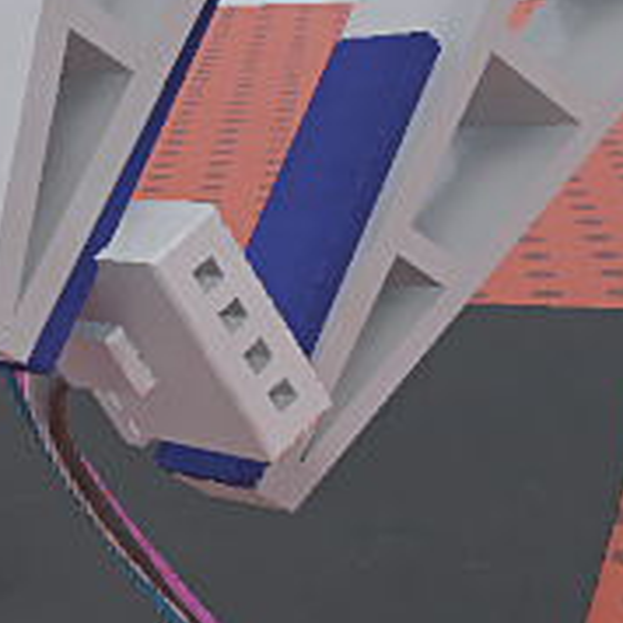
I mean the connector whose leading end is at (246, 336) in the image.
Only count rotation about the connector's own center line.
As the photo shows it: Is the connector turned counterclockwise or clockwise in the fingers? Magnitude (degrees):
clockwise, 25°
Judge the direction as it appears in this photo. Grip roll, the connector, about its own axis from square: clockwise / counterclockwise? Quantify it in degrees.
clockwise, 25°
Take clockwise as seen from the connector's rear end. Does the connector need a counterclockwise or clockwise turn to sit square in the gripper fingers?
clockwise
